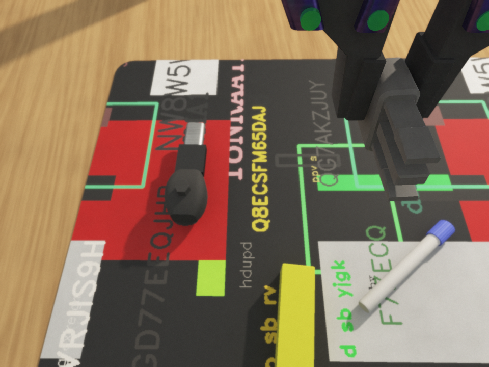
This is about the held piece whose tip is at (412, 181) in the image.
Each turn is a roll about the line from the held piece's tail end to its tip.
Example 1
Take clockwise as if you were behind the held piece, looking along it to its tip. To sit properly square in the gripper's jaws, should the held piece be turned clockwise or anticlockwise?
Anticlockwise
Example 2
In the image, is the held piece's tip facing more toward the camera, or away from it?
Toward
